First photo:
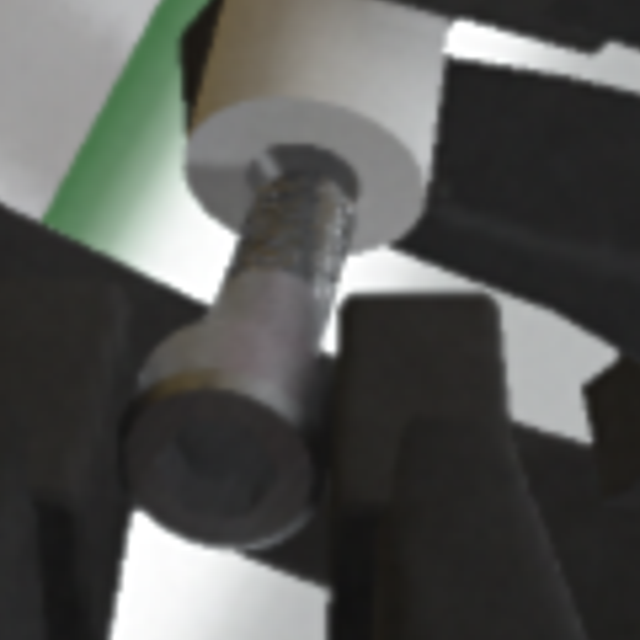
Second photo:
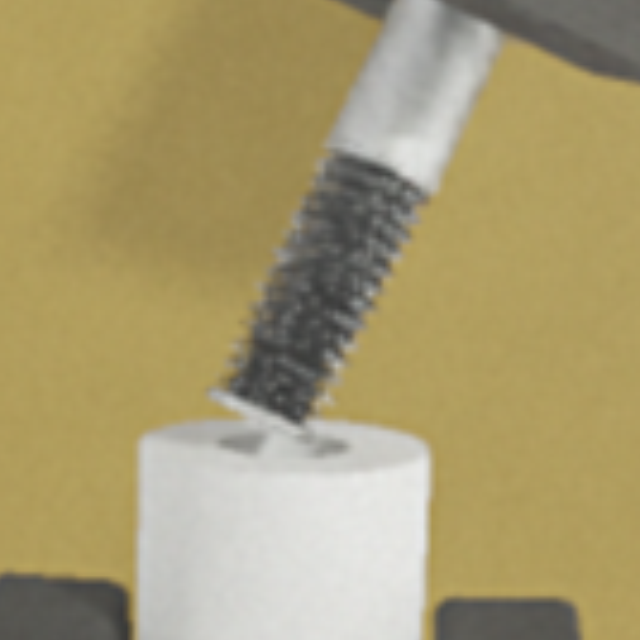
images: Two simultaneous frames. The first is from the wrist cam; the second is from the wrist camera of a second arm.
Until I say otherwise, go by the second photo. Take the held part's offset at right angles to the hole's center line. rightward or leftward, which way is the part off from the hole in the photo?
leftward

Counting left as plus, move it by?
-1.7 mm

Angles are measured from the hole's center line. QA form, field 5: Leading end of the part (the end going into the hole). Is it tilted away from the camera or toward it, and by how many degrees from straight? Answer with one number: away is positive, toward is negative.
-12°

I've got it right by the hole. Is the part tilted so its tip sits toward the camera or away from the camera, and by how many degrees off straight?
Tip toward the camera, 12°

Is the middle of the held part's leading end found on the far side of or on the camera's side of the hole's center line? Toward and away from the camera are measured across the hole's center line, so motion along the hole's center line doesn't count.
Camera's side

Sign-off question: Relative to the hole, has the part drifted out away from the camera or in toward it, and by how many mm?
In toward the camera, 1.1 mm

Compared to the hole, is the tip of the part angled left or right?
Left.

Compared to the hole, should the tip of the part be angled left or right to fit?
Right.
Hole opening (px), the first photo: [303, 181]
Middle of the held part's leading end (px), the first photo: [302, 217]
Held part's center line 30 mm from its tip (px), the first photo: [239, 404]
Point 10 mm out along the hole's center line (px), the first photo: [282, 284]
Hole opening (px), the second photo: [284, 445]
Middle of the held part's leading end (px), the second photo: [258, 420]
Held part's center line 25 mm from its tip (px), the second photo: [424, 74]
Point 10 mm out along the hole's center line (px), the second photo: [289, 291]
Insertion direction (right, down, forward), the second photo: [-0.03, 1.00, -0.04]
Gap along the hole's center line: 1.8 mm
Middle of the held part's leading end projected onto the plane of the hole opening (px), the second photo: [257, 447]
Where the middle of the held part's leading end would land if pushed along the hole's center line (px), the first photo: [306, 199]

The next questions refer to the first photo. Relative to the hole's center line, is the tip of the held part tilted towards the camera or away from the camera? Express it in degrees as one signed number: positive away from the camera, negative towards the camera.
27

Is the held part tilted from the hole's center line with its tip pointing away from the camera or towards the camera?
Away
